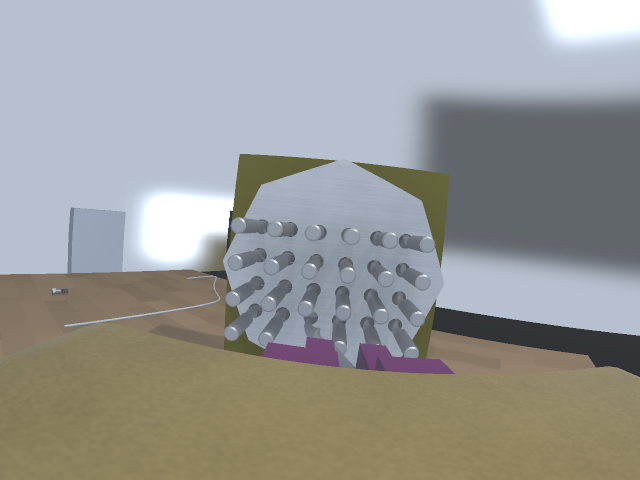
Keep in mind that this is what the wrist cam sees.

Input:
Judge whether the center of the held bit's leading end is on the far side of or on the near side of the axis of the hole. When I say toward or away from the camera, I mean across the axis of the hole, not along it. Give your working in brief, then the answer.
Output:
Leading end at (307, 324), hole at (310, 317)
Gap along the axis ≈ 30.9 mm
Pushed straight in, it lands at (312, 311)
Its miss has a component of 6.6 px to the near side
Scale that way ≈ 1.48 px/mm
Offset = 6.6 / 1.48 = 4.5 mm
=> Near side
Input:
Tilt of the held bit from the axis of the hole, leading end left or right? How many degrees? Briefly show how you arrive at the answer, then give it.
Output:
Leading end at (307, 324)
50 mm back along its center line: (335, 359)
If it were straight, that would be at (296, 358)
The difference has a component of 37.5 px right
At about 2.45 px/mm, that's 37.5 / 2.45 = 15.3 mm
Its rear end leans asin(15.3 / 50) = 18° that way, so its leading end points left
=> 18° left
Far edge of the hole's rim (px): (308, 324)
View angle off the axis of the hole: 16°
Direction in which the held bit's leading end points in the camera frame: [-0.26, -0.05, 0.96]
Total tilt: 18°
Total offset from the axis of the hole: 4.5 mm
